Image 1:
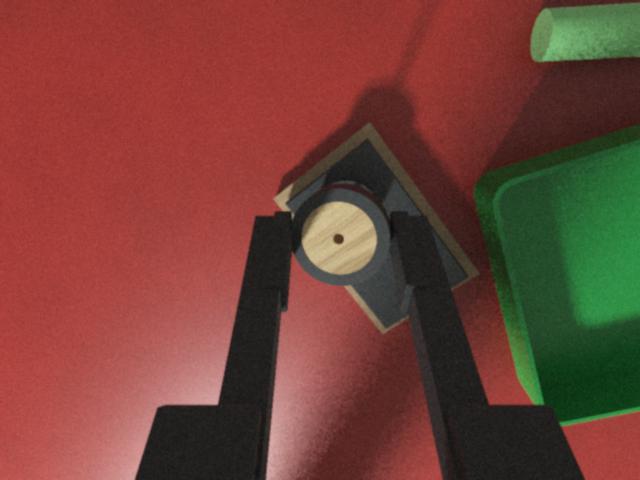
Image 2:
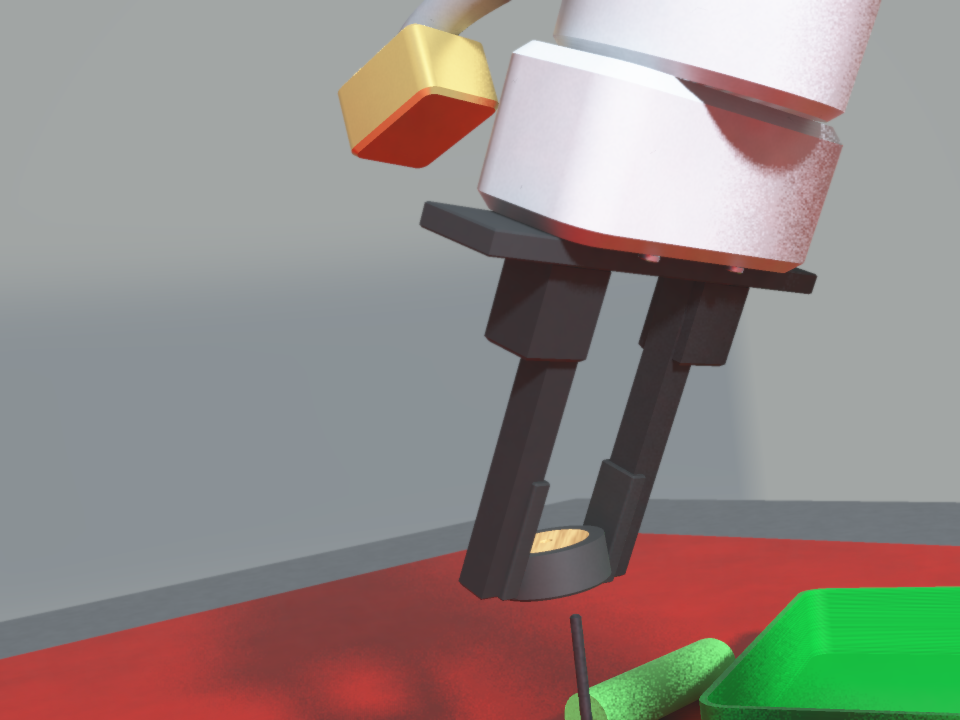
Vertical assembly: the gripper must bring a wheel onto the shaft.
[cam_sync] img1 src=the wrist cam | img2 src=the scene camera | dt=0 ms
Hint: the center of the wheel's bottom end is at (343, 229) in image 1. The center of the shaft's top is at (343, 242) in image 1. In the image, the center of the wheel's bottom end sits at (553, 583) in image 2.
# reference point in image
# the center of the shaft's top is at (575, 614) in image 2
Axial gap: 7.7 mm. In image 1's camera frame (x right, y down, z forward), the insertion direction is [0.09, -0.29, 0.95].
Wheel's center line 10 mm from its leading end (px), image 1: (339, 237)
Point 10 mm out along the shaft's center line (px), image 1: (342, 250)
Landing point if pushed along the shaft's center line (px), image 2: (556, 612)
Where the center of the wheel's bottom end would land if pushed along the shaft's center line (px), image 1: (344, 223)
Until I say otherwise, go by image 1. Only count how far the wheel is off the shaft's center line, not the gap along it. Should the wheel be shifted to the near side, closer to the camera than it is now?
No
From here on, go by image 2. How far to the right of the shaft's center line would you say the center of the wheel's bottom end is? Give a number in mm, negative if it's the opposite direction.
-5
